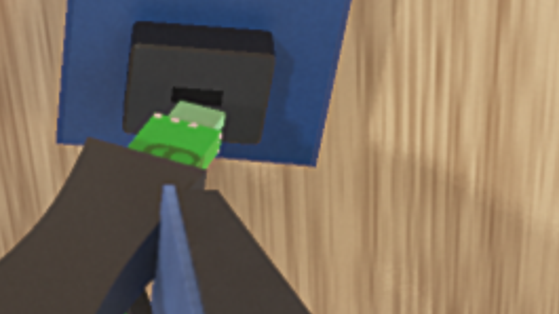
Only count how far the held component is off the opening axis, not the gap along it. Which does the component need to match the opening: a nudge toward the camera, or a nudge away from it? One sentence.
It needs a nudge away from the camera.

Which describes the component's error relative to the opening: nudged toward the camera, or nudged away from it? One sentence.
It's nudged toward the camera.

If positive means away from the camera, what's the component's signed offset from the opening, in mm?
-4 mm

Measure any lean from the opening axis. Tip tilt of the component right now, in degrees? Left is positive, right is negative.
-20°

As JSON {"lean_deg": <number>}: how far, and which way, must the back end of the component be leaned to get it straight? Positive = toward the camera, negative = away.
{"lean_deg": -6}

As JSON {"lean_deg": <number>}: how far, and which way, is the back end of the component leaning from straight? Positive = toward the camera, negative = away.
{"lean_deg": 6}

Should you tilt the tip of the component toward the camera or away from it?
toward
